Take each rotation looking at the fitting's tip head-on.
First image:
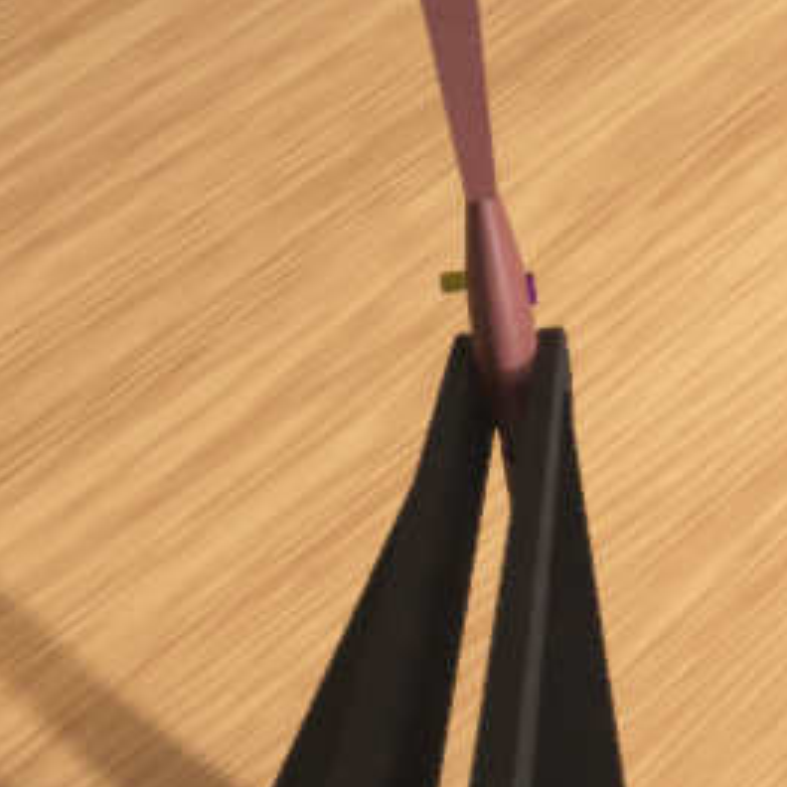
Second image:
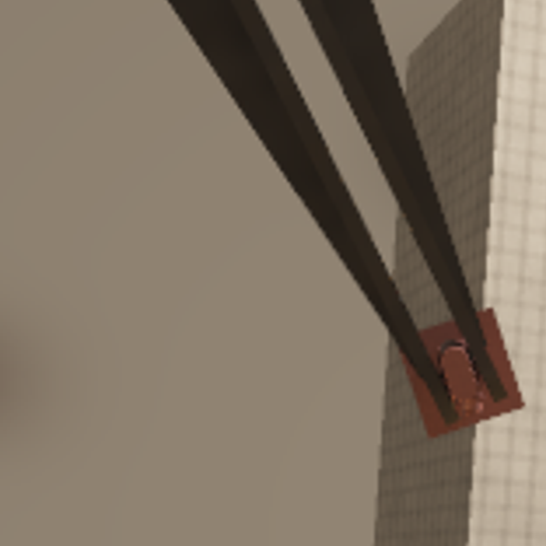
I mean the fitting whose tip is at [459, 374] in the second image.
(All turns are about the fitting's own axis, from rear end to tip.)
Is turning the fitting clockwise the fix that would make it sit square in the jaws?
No
